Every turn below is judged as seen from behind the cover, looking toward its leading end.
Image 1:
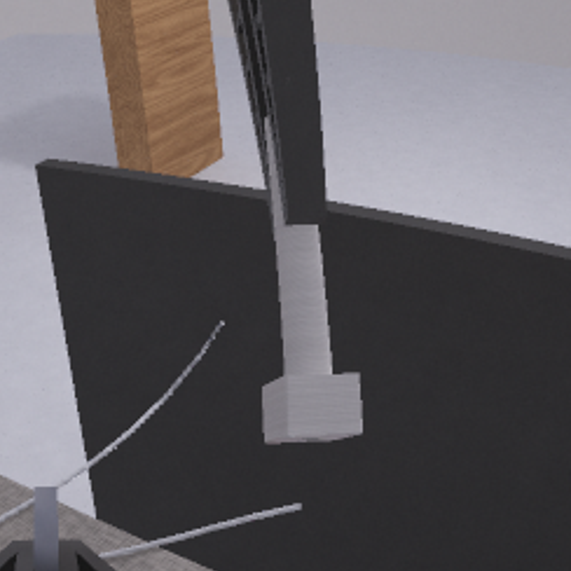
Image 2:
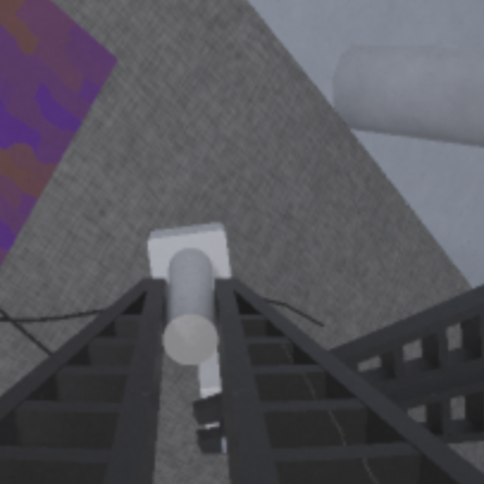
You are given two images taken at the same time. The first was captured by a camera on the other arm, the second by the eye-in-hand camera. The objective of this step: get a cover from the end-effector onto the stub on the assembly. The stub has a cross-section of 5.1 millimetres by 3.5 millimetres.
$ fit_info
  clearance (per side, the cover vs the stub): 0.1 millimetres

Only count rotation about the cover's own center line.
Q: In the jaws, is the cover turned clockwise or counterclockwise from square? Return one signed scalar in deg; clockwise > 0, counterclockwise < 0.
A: -7
